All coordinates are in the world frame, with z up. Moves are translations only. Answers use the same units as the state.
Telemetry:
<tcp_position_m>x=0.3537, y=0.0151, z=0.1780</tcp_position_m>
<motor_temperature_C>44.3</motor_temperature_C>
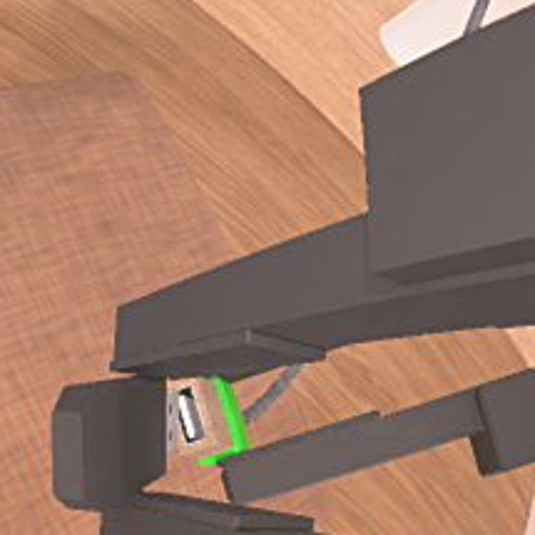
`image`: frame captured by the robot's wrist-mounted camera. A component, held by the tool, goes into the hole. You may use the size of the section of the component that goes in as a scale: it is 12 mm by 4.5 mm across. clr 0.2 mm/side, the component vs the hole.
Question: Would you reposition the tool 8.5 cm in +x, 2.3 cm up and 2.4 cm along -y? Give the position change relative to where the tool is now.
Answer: x=0.0850, y=-0.0240, z=0.0230
